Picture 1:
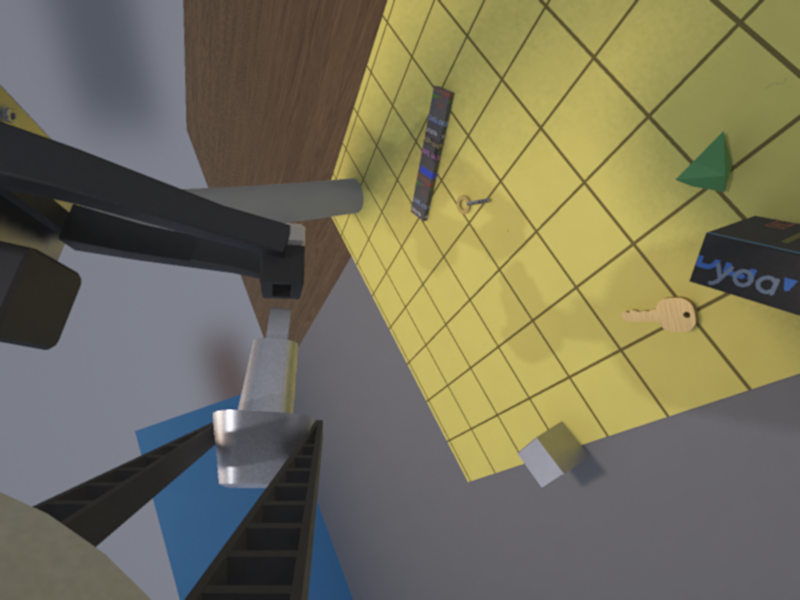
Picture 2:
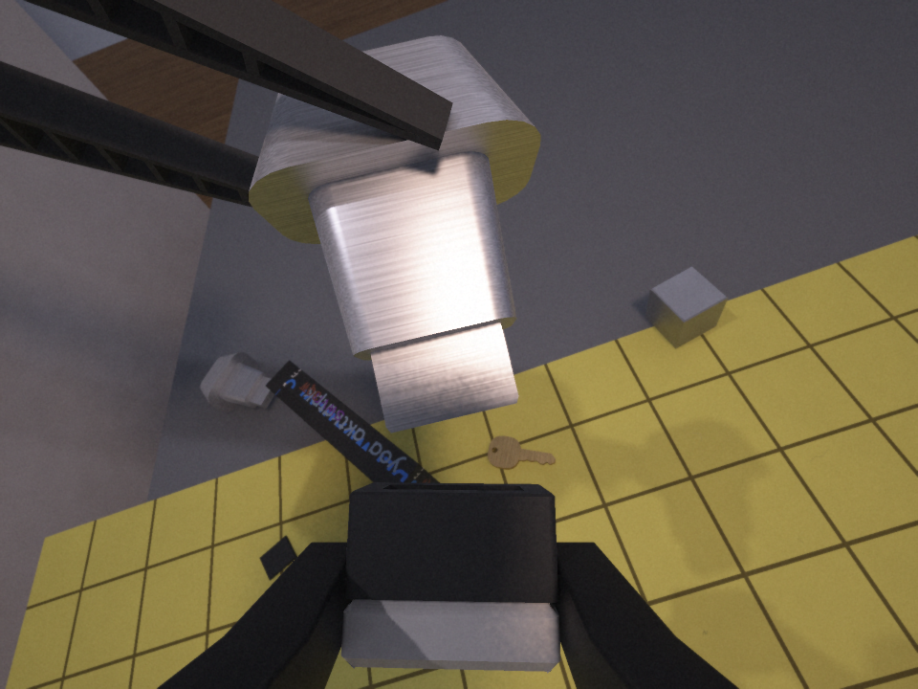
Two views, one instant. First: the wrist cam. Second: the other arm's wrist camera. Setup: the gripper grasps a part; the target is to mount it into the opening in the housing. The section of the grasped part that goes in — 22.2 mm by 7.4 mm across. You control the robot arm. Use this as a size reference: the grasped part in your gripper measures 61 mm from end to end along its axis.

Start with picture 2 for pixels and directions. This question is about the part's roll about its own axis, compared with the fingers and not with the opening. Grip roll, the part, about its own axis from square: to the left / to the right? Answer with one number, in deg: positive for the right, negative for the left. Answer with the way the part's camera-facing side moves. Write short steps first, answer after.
Across its leading end, its midline runs from (394, 431) to (514, 402)
Square in the fingers, that would run from (393, 432) to (510, 403)
So it's rolled about 15° to the left
=> -15

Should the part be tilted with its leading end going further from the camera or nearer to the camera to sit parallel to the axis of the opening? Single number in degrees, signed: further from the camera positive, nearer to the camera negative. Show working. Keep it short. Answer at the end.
If it were straight, the part would be seen about 93° from end-on
It's seen about 88° from end-on
Its tail end leans 93 - 88 = 5° nearer to the camera, so its leading end points further from the camera
=> -5

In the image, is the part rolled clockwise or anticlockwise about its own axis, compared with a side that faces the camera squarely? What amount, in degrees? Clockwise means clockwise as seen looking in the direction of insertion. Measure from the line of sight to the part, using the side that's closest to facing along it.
Clockwise, 2°

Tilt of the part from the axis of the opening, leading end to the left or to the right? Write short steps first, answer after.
Leading end at (454, 417)
50 mm back along its center line: (392, 148)
If it were straight, that would be at (456, 156)
The difference has a component of 62.5 px to the left
At about 5.3 px/mm, that's 62.5 / 5.3 = 11.8 mm
Its tail end leans asin(11.8 / 50) = 14° that way, so its leading end points to the right
=> Right
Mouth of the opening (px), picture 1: (281, 291)
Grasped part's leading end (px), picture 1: (280, 319)
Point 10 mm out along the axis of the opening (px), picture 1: (280, 315)
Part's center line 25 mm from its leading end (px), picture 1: (271, 380)
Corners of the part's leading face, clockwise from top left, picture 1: (271, 307), (290, 309), (288, 329), (271, 327)
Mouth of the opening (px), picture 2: (453, 487)
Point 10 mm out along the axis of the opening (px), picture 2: (454, 426)
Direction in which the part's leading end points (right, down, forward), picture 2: [0.23, 0.97, -0.11]
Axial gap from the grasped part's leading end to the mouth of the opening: 11.5 mm
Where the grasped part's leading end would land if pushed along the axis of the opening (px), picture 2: (453, 487)
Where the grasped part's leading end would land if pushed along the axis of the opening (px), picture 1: (281, 291)

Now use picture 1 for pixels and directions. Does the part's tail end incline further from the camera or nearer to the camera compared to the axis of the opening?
Nearer
